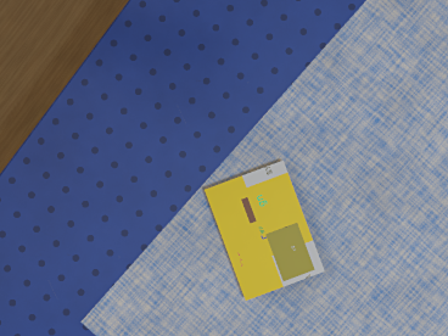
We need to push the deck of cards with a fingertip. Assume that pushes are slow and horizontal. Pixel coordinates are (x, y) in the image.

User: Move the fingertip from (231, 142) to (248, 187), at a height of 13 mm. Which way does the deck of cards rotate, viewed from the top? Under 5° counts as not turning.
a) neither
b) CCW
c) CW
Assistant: a
